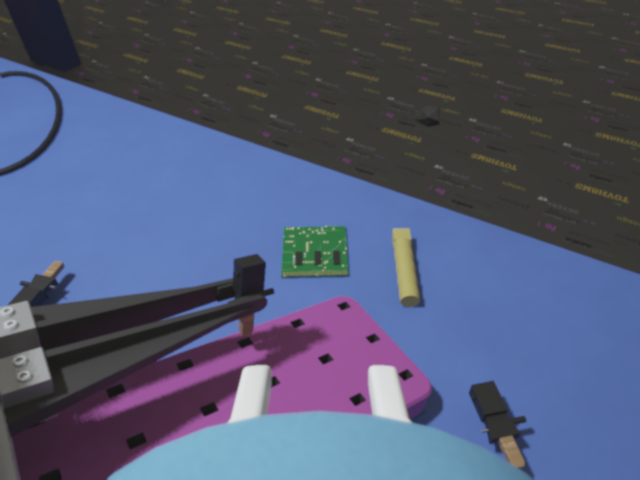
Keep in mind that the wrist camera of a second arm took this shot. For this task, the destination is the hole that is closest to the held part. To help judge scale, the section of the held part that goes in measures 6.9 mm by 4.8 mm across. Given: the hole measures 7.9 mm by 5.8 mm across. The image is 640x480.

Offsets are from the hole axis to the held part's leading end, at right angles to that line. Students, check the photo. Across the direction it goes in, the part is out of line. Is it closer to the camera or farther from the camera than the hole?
Closer

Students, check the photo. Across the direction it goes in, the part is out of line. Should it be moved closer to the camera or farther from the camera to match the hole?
Farther

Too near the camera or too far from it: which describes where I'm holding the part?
Too near the camera.

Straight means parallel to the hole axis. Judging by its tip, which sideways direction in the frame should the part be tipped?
Left

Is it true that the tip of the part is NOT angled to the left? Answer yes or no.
yes

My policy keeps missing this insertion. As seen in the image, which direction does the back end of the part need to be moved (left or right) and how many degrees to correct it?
Right, 3 degrees

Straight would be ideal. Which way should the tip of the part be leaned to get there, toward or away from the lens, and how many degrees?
Away from the lens, 9°
